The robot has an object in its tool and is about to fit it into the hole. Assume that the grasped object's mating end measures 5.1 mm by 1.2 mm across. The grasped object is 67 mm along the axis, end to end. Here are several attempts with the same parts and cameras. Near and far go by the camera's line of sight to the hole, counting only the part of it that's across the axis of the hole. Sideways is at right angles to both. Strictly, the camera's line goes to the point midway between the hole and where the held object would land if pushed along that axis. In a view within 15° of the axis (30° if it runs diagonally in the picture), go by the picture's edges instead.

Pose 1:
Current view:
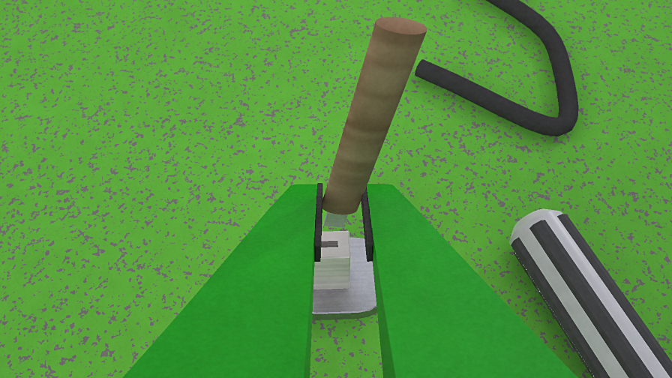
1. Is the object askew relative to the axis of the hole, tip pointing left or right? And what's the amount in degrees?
10° left

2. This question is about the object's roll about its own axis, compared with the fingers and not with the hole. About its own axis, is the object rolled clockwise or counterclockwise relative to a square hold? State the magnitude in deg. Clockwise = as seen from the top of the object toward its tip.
0°

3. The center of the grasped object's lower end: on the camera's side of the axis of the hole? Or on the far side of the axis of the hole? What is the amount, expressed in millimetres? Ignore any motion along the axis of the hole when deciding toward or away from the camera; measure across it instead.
0.1 mm to the far side

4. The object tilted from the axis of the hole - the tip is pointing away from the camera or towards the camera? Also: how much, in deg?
1° away

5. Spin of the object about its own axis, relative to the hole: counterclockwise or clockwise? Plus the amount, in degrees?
2° clockwise

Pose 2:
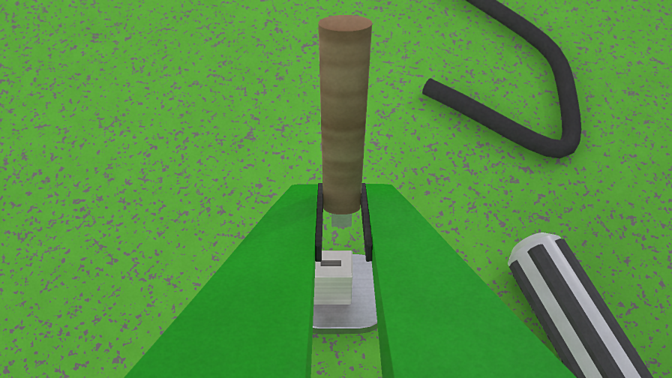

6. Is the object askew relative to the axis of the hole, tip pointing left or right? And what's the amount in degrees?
0°

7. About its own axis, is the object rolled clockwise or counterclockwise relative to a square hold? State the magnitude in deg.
0°

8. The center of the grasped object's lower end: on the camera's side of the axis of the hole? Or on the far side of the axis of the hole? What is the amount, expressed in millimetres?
1.3 mm to the far side

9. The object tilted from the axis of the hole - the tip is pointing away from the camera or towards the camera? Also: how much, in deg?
0°

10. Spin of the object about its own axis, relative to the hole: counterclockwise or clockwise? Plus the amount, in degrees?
0°

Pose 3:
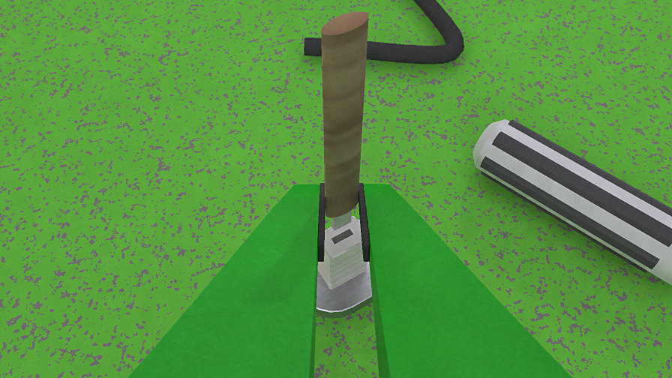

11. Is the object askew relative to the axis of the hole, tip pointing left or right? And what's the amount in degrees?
0°

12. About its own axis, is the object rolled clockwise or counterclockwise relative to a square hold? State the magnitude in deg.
31° counterclockwise

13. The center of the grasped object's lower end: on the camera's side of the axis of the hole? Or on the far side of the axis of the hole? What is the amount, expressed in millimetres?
0.1 mm to the far side

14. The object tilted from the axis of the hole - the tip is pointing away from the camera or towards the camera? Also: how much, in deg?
0°

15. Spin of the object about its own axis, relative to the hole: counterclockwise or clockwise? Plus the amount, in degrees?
0°

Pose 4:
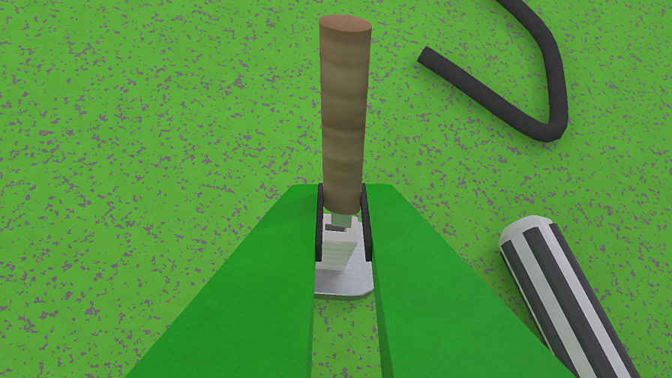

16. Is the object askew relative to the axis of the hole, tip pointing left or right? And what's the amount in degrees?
11° right

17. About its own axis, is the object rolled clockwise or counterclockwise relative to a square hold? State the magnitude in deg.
11° clockwise

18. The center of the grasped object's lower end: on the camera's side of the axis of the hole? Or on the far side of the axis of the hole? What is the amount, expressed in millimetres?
2.7 mm to the camera's side

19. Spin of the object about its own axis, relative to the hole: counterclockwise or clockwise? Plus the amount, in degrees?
11° clockwise

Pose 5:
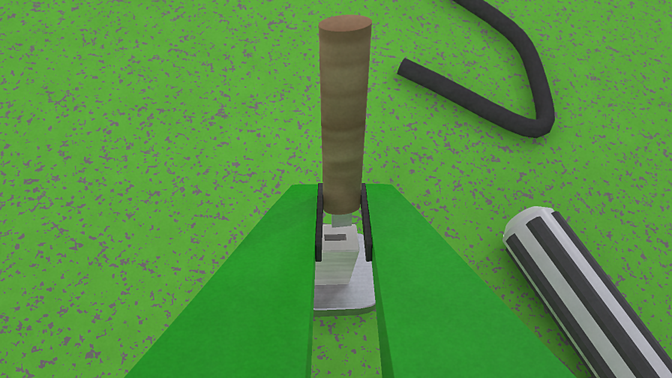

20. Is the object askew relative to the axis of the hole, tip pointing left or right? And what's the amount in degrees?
7° right

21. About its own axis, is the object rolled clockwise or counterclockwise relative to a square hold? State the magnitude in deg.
6° counterclockwise

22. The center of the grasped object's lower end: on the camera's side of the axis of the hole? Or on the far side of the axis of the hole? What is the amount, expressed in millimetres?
1.1 mm to the far side

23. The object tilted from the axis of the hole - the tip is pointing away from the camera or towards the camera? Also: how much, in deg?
3° away

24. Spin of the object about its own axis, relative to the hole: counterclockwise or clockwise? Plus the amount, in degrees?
1° counterclockwise
